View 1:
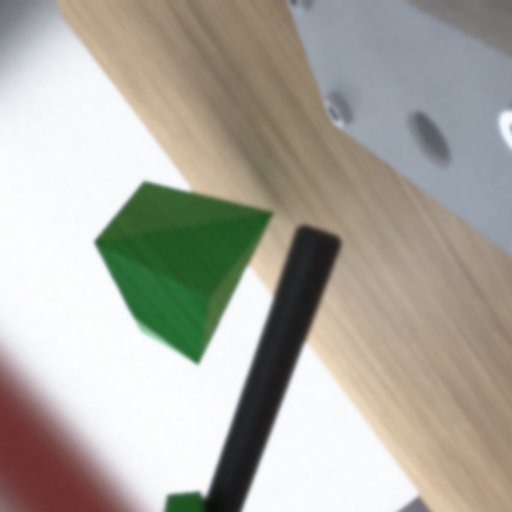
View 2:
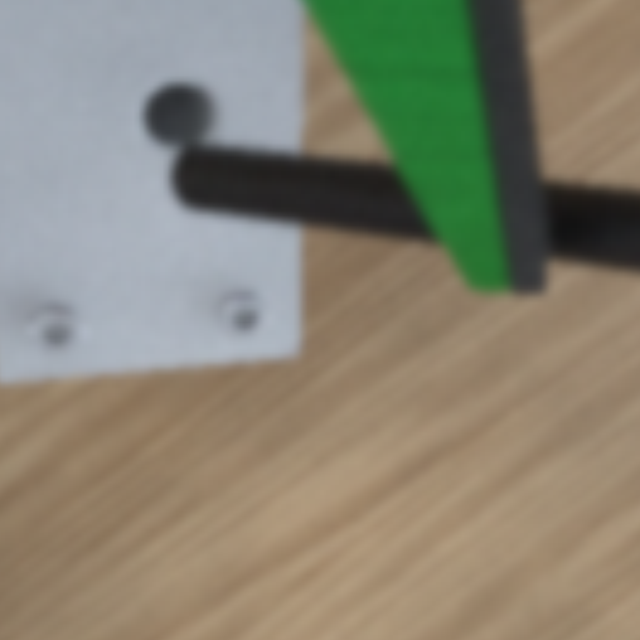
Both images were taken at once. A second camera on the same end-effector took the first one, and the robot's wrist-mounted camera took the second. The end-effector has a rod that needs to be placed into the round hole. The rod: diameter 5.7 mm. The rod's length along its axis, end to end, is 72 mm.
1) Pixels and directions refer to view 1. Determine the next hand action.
Tilt the rod's rear end 32° toward the top of the picture and 14° toward the viewer, pivoting on its leading end. Move the rod 1.8 mm away from the viewer. Then push it straight in.
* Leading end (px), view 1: [321, 230]
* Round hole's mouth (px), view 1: [428, 139]
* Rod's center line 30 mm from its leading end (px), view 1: [238, 463]
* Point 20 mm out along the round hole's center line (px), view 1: [287, 260]
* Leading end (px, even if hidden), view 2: [193, 176]
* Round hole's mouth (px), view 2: [180, 118]
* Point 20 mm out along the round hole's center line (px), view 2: [222, 212]
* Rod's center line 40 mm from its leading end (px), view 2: [589, 225]
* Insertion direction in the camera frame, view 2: [-0.43, -0.51, 0.75]
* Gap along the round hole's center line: 15.3 mm
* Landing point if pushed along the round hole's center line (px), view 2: [162, 106]
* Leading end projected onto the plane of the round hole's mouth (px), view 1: [433, 134]

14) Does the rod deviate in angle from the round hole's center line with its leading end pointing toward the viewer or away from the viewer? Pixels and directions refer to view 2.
Away

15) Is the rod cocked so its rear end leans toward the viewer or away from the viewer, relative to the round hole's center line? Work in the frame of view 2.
Toward
